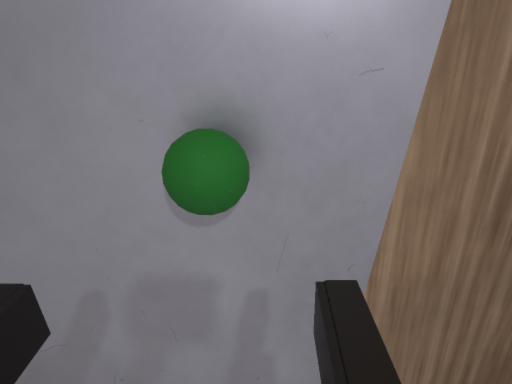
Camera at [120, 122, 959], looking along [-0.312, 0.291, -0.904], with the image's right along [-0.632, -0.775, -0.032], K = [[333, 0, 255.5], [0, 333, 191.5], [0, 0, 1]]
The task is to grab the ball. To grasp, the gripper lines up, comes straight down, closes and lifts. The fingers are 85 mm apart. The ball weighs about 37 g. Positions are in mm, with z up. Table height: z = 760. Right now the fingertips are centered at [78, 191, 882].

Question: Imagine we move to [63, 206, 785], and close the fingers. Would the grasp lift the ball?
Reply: No.

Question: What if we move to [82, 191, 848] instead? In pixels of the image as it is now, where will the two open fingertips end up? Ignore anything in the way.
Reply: [85, 240] and [297, 236]

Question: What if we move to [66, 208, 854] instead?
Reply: [83, 292] and [287, 290]

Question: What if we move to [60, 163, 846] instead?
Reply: [173, 237] and [386, 234]
